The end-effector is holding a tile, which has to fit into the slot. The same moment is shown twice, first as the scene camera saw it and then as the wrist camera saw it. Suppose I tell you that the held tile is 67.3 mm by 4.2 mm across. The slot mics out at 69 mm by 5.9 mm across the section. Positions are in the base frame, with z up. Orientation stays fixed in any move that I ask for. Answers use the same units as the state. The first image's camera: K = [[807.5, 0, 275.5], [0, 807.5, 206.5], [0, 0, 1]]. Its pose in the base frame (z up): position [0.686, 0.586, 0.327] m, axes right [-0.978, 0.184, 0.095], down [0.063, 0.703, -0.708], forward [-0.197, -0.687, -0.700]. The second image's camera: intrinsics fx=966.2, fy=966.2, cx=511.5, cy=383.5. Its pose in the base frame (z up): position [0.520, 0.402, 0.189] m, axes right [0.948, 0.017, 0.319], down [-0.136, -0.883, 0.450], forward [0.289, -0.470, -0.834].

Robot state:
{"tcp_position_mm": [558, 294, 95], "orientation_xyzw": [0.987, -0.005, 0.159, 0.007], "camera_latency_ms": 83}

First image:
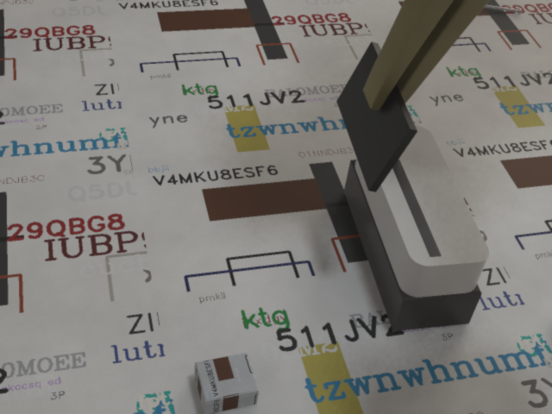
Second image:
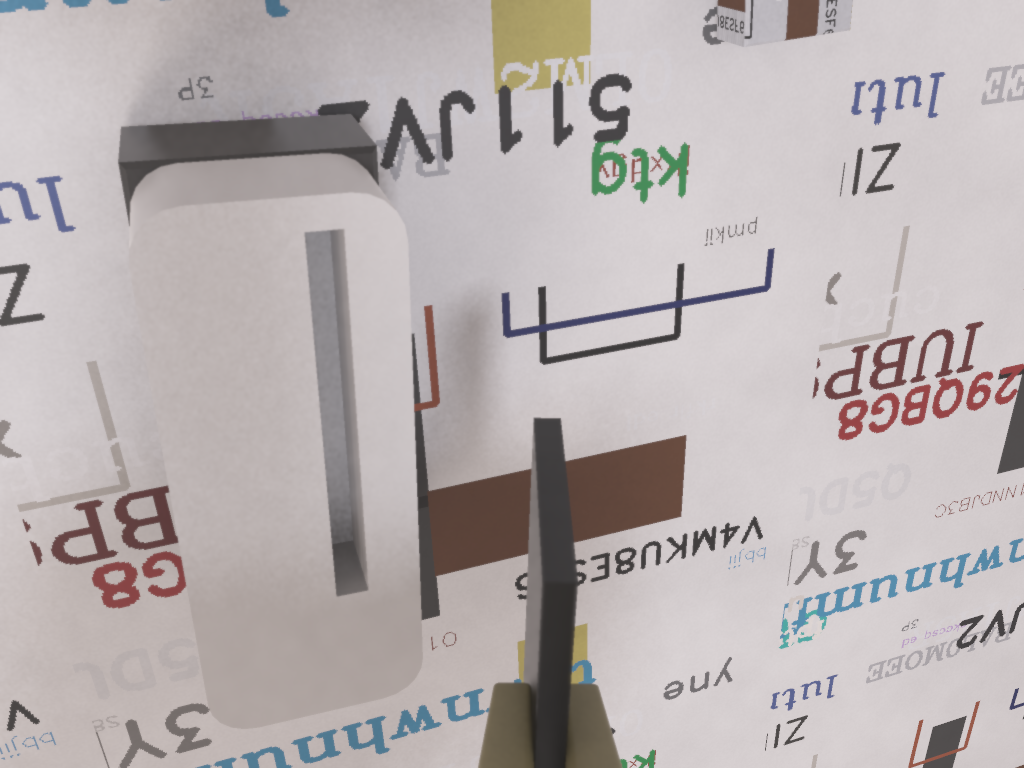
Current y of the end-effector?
294 mm
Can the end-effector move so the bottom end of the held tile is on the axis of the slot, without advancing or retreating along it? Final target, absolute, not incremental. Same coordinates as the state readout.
[530, 318, 95]
